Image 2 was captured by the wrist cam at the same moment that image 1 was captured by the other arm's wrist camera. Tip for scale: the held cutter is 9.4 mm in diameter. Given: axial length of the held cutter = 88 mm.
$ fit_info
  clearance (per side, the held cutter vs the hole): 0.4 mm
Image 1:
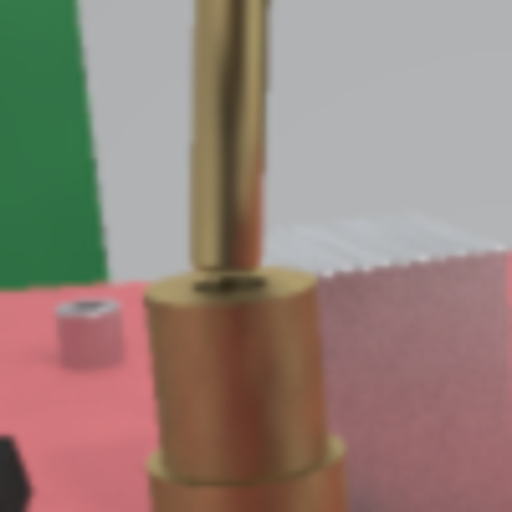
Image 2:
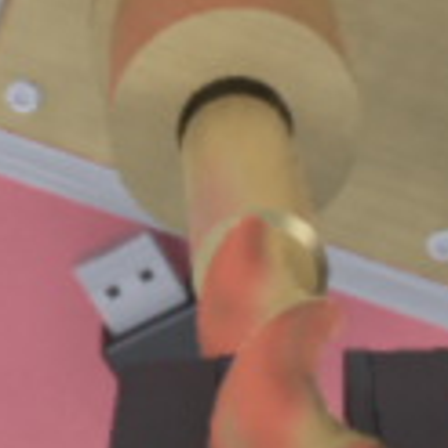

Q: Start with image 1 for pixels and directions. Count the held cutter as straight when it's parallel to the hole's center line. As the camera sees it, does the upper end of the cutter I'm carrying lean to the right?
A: Yes
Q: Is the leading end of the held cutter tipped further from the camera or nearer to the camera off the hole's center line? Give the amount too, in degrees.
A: 5 deg nearer
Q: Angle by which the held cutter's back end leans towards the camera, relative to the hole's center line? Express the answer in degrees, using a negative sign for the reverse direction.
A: -5
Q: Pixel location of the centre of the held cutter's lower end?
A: [225, 270]
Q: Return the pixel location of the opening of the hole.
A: [230, 284]
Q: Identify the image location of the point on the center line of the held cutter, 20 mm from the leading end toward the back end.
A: [229, 112]
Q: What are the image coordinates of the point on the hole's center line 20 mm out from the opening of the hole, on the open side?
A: [216, 128]
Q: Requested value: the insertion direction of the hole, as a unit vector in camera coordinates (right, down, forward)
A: [0.04, 0.95, 0.32]
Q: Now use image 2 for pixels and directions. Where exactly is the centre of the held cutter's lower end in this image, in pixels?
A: [236, 146]
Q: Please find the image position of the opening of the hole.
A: [235, 130]
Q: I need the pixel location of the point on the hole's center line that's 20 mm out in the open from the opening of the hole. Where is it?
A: [247, 222]
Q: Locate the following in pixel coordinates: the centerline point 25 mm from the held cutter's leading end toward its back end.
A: [250, 221]
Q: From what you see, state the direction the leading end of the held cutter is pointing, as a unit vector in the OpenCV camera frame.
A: [-0.01, -0.35, 0.94]
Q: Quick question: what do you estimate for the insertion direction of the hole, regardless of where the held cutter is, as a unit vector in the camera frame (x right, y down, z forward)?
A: [-0.01, -0.49, 0.87]
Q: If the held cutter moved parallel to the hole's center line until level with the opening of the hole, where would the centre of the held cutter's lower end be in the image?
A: [235, 137]
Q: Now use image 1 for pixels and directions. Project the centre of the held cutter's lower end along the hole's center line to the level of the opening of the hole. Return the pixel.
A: [226, 285]
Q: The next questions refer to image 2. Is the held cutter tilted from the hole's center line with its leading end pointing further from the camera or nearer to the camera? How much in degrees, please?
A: 8 deg further
